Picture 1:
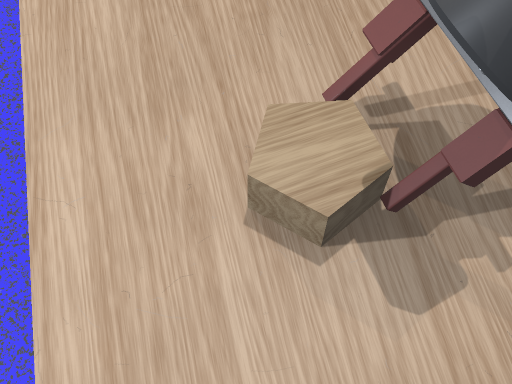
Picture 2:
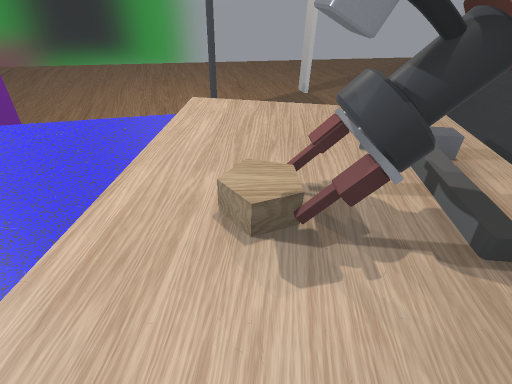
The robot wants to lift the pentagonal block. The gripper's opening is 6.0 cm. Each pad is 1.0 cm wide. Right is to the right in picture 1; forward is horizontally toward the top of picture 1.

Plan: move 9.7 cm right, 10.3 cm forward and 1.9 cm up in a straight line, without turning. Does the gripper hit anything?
No
